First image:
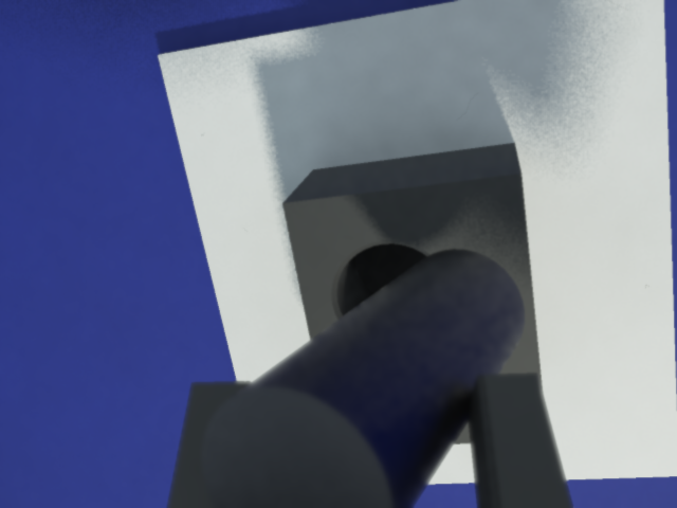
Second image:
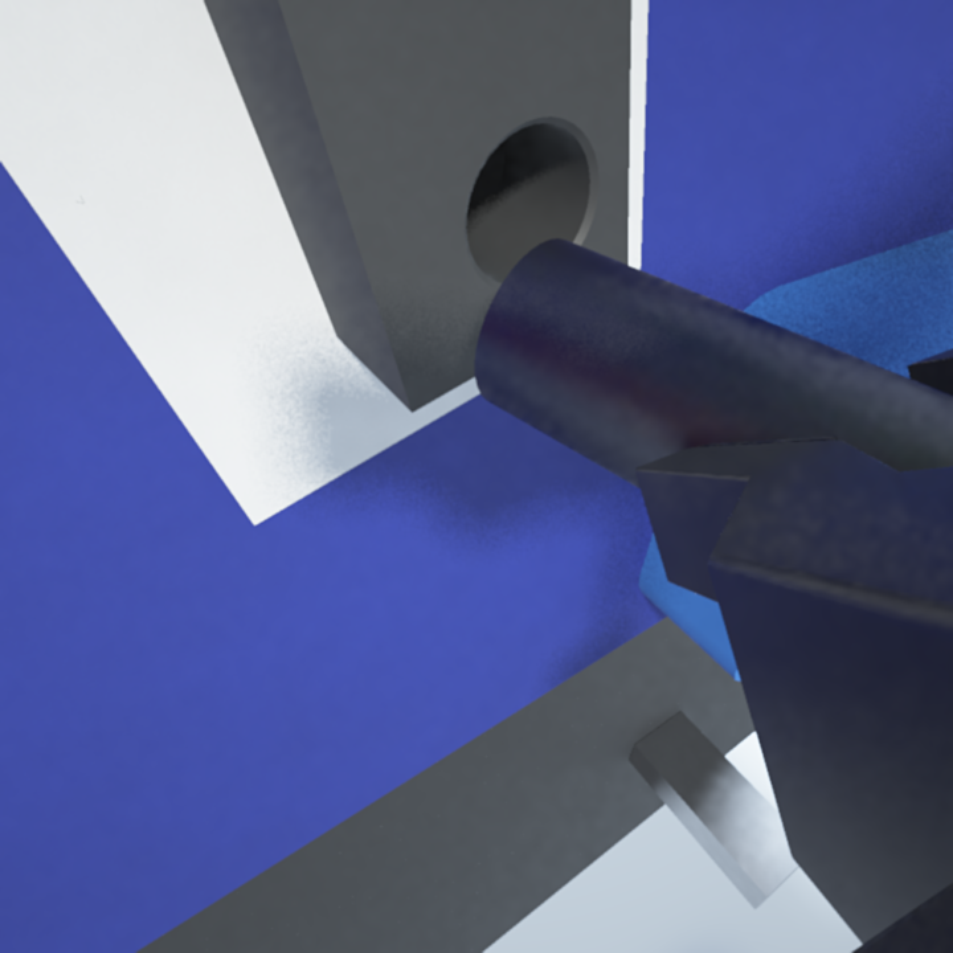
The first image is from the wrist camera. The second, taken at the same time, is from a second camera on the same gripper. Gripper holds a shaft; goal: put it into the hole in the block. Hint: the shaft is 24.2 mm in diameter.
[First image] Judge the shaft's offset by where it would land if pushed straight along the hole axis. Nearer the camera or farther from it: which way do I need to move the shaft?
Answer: Farther from it.
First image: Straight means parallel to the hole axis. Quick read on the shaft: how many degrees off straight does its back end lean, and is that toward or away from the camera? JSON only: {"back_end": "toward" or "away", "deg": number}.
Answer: {"back_end": "toward", "deg": 3}
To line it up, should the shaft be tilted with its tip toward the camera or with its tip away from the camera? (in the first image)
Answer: Tilt it 3° with its tip toward the camera.
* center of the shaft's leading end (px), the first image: x=460, y=311
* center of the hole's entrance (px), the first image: x=391, y=298
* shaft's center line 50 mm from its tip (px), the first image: x=348, y=428
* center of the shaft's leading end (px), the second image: x=531, y=326
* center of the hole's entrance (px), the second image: x=534, y=211
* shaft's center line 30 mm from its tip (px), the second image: x=730, y=423
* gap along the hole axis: 19.1 mm
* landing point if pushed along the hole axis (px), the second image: x=457, y=276
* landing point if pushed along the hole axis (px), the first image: x=462, y=274
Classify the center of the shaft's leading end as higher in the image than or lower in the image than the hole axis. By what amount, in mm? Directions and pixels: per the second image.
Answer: lower, 14.3 mm
